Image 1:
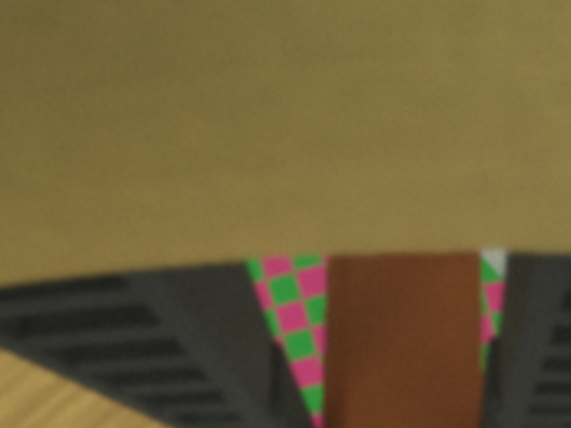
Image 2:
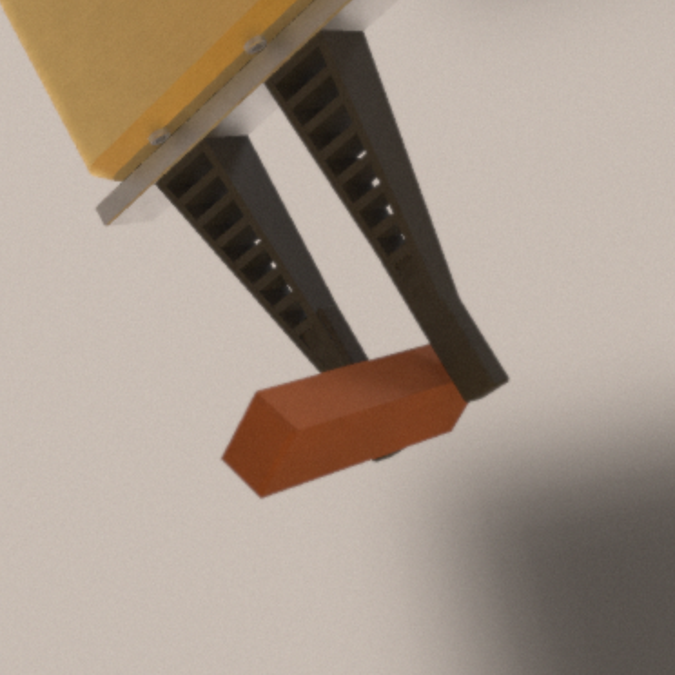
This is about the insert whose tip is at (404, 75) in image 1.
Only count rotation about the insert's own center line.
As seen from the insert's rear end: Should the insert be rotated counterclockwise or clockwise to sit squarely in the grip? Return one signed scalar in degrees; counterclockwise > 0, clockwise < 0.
22

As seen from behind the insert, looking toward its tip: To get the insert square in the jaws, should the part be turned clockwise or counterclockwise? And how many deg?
22° counterclockwise

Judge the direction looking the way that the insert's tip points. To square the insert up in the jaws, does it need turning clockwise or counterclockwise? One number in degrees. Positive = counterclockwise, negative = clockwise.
22

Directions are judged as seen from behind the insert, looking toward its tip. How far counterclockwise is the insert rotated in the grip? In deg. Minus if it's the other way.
-22
